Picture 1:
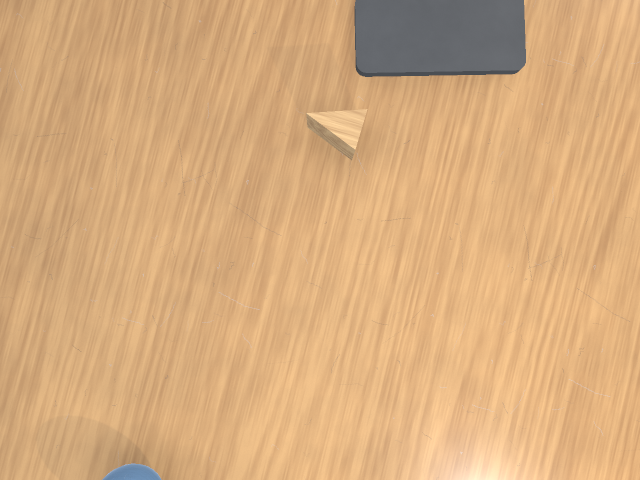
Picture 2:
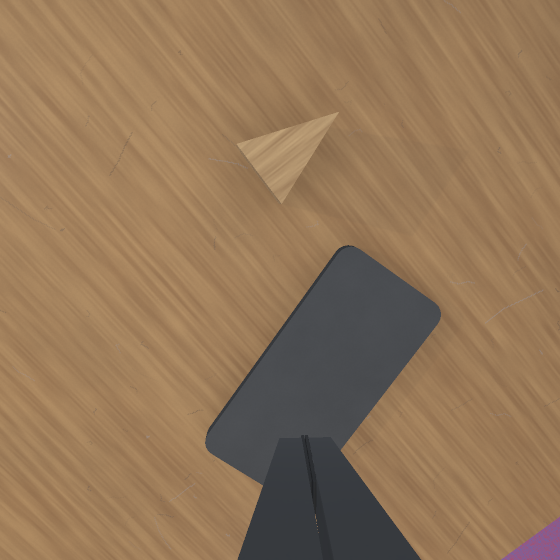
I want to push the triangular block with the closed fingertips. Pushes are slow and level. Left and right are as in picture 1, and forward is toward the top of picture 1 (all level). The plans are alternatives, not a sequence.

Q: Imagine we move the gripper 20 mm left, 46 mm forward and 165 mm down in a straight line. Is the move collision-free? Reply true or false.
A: false

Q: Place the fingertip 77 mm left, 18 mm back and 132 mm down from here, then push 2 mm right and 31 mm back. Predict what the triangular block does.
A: It slides, and turns counterclockwise by about 30° (seen from above).

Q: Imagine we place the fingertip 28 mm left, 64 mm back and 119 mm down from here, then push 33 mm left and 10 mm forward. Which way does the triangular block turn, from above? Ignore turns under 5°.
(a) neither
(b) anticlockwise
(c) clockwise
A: a

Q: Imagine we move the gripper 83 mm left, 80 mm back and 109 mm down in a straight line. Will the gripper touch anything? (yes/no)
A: no
